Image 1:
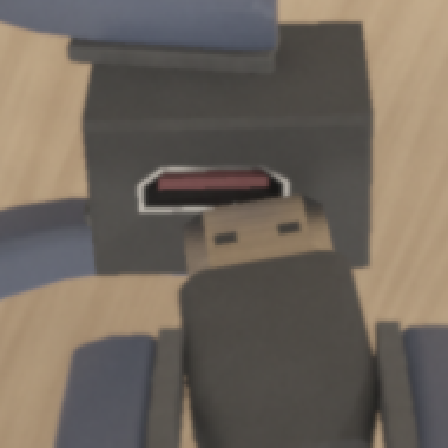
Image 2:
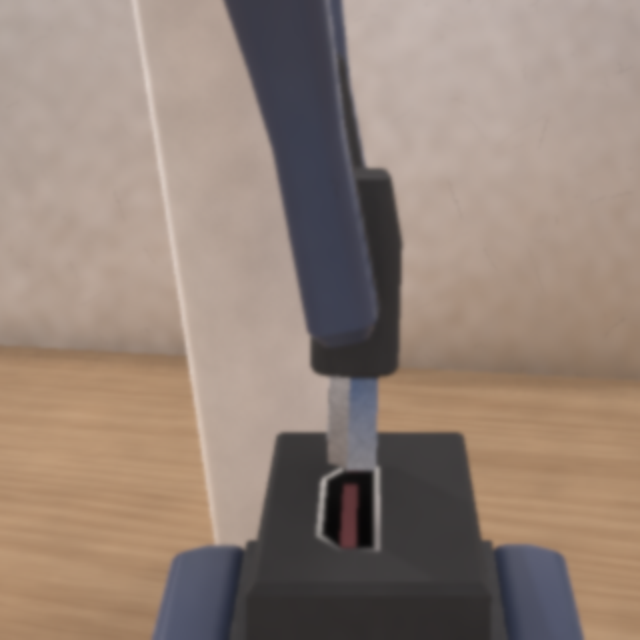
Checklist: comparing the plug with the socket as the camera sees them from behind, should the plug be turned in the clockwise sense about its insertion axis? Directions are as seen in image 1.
Yes
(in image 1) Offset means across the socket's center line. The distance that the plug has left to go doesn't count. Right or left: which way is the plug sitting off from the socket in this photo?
right
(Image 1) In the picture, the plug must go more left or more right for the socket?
More left
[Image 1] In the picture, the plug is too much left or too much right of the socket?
Too much right
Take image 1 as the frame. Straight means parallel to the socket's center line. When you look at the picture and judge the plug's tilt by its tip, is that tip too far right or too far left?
The tip is too far left.
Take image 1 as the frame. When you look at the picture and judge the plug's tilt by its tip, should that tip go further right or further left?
The tip should go further right.
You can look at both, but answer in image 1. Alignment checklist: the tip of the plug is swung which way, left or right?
left
